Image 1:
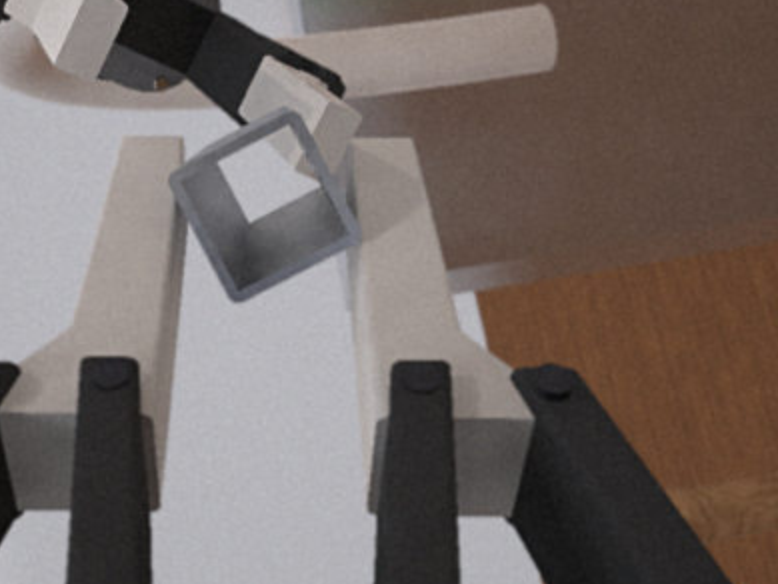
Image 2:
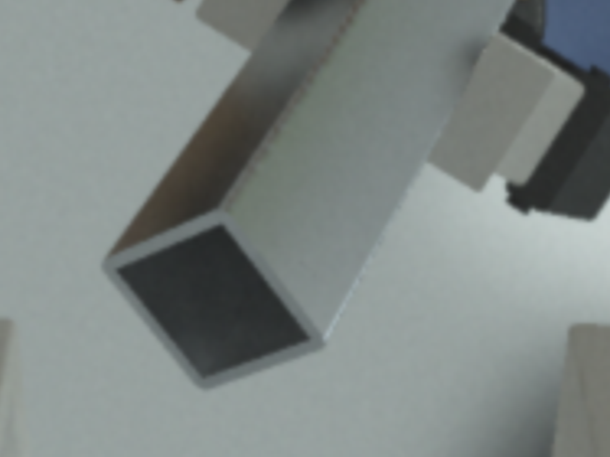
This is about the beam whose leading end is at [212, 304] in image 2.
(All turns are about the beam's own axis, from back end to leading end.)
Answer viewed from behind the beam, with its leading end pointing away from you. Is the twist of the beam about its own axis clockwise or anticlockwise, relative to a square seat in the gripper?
anticlockwise

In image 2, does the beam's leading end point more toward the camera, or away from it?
toward

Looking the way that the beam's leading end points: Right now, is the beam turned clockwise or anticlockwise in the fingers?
anticlockwise
